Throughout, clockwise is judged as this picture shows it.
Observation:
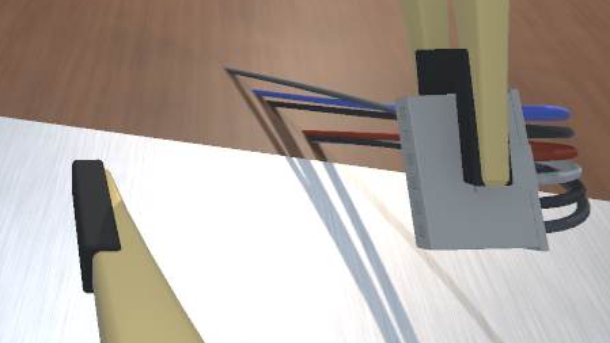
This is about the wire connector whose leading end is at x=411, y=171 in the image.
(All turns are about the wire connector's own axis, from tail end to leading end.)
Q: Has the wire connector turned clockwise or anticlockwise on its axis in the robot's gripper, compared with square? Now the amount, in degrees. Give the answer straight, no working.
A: 9° anticlockwise
